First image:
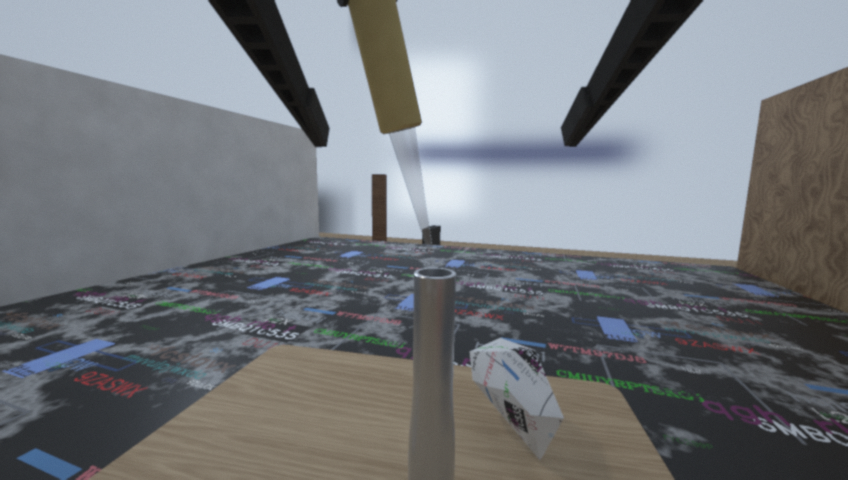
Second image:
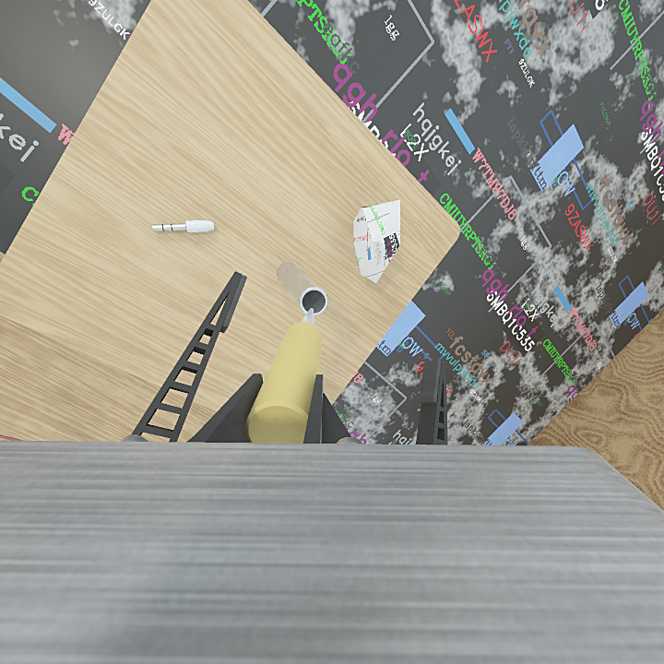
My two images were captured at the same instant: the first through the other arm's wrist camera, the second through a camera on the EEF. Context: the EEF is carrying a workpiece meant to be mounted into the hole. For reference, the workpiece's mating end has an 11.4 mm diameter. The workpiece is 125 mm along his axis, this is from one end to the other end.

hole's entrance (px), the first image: (434, 272)
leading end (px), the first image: (430, 252)
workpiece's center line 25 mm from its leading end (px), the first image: (418, 199)
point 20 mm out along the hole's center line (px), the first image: (435, 230)
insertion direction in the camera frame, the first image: [-0.01, 0.99, 0.14]
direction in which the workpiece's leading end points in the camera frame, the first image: [0.22, 0.94, 0.26]
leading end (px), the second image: (311, 309)
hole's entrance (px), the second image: (313, 301)
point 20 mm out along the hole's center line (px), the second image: (320, 308)
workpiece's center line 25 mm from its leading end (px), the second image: (308, 320)
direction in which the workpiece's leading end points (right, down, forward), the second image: [0.01, -0.33, 0.95]
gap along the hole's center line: 10.4 mm
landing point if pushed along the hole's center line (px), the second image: (308, 305)
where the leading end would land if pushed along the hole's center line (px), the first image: (430, 274)
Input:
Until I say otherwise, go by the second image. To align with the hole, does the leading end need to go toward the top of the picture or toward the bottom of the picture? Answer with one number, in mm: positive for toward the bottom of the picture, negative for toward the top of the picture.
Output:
-2.6
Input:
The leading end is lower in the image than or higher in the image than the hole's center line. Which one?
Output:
lower
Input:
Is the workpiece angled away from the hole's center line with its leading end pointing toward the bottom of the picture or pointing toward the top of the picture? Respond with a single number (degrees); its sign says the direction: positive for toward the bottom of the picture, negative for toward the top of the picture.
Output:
0
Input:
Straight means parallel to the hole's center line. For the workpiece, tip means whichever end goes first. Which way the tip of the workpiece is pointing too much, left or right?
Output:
It points too much to the right.
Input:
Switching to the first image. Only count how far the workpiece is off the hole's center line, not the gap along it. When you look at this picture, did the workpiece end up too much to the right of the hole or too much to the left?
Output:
left
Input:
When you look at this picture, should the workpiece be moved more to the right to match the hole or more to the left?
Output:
right
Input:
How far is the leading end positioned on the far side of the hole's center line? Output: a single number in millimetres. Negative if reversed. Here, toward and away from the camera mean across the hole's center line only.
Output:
-4.0
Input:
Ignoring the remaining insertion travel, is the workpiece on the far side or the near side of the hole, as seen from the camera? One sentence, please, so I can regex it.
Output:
It is on the near side.
